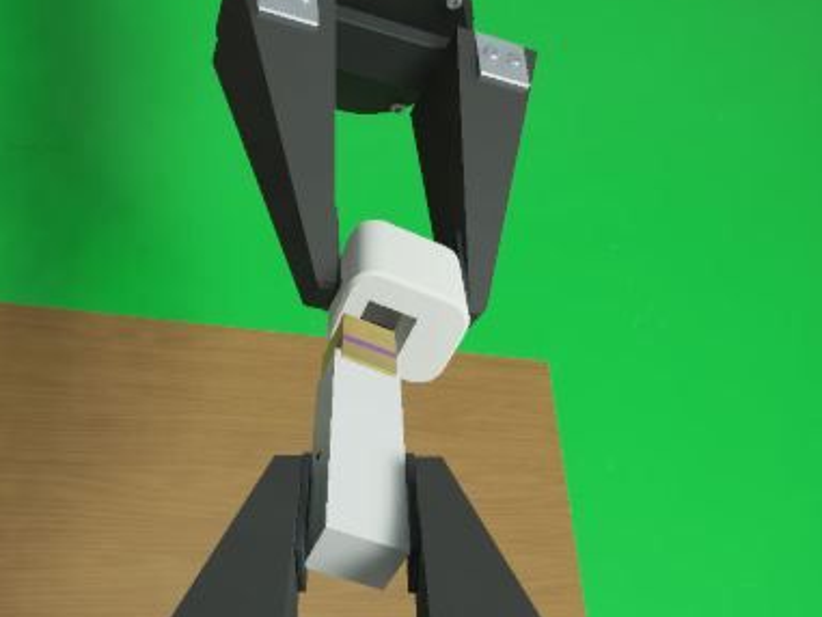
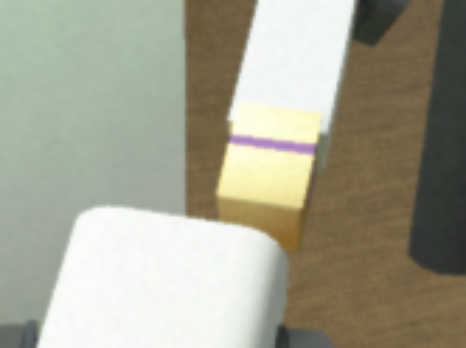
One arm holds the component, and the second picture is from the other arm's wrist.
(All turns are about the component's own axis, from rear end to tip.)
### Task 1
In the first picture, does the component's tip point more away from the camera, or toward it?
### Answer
away
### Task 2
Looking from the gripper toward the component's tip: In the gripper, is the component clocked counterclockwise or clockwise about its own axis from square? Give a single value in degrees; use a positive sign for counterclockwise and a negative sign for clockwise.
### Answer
-23
